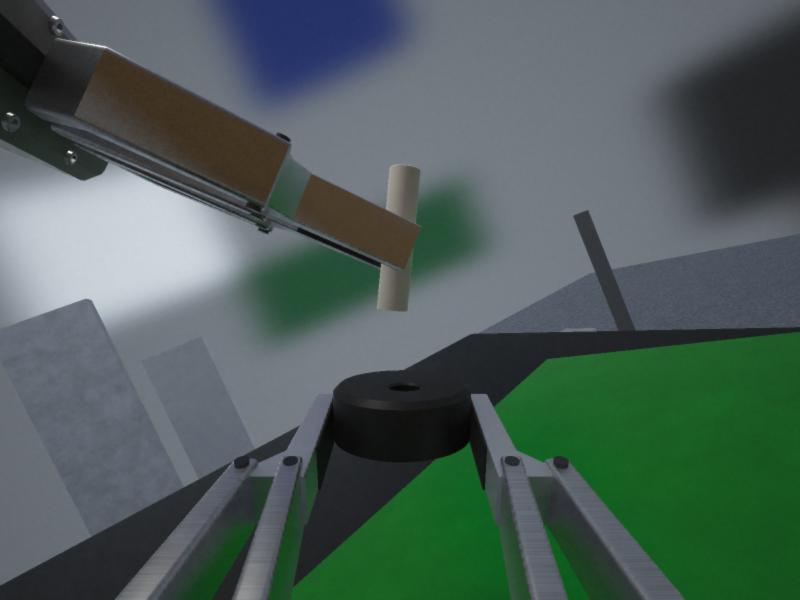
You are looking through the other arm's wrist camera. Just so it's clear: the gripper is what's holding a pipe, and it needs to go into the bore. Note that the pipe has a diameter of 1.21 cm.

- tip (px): (392, 309)
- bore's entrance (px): (404, 386)
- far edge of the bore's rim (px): (404, 382)
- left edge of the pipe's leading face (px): (377, 308)
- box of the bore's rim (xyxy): [389, 382, 420, 390]
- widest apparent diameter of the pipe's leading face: 30 px
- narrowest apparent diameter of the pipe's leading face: 2 px
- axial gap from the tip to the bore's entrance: 31.3 mm
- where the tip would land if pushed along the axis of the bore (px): (392, 387)
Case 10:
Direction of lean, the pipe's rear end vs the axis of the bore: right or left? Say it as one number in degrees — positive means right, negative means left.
5
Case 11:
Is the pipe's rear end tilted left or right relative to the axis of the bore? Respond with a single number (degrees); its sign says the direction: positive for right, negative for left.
5
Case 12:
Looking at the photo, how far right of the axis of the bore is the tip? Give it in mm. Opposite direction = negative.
-5.0
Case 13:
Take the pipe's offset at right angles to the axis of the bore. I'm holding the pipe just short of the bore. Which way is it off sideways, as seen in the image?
Left.
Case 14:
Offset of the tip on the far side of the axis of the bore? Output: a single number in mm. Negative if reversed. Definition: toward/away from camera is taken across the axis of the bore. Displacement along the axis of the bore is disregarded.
-1.7
